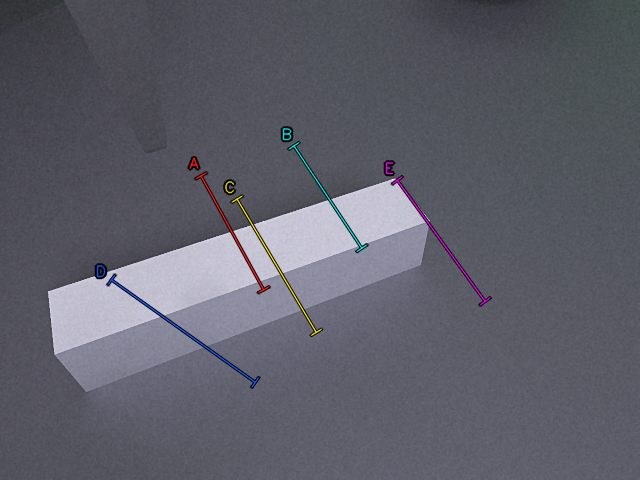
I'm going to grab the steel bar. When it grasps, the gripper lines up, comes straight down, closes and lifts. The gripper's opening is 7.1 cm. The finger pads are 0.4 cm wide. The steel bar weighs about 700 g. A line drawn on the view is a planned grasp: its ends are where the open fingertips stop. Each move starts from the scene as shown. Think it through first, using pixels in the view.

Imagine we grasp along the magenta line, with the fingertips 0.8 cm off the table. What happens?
Open fingertips: [397, 180] and [485, 301]
Way in: clear.
Between the pads: nothing. They close 0.7 cm to the side of it.
Answer: The fingers miss it, and close on air.

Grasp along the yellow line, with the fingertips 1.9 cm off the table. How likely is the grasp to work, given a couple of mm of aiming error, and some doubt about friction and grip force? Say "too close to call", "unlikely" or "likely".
Open fingertips: [237, 199] and [316, 332]
Way in: clear.
The fingers overlap it by 0.7 cm from their tips.
Width at the pads: 2.5 cm
Once gripped, the pads press on it head-on.
Weight: about 700 g
Center of mass: [252, 276], 0.9 cm horizontally from the middle of where it's gripped
The pads can hold that.
Answer: likely
